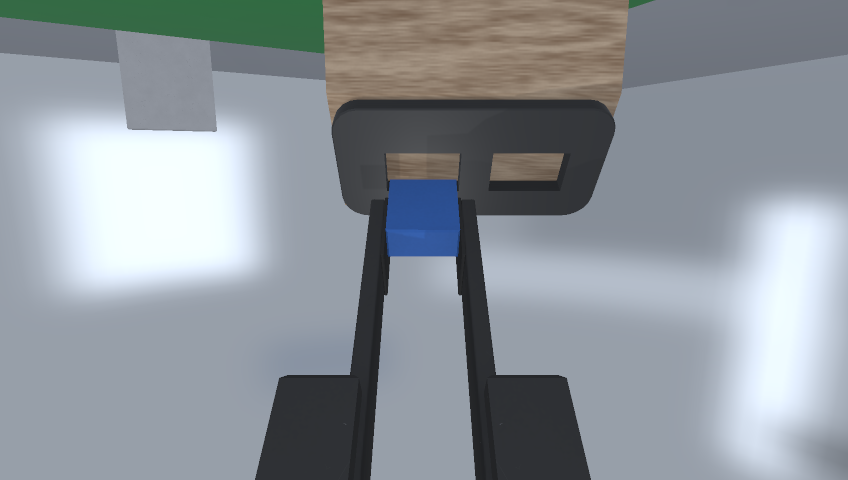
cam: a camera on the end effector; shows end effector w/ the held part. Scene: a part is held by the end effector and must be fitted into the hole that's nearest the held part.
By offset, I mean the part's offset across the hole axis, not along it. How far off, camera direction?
1 mm too close to the camera.

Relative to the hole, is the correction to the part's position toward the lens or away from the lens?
Away from the lens
